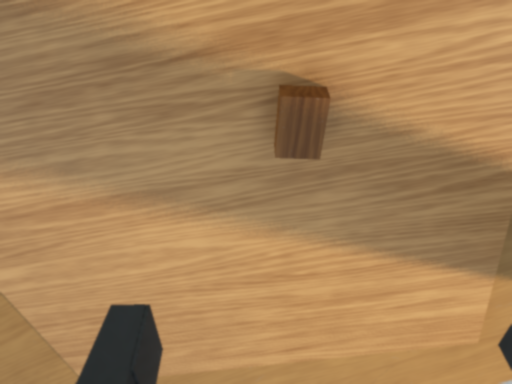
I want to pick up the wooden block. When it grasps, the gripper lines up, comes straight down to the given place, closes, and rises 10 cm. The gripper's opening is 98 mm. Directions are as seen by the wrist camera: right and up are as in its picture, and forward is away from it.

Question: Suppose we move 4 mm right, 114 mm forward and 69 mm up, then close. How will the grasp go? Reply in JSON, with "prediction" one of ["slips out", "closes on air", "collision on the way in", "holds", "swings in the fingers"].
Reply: {"prediction": "holds"}

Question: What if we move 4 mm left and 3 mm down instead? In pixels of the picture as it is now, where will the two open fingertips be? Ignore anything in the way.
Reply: (144, 339) and (498, 334)

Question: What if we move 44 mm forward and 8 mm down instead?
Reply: (184, 309) and (439, 306)
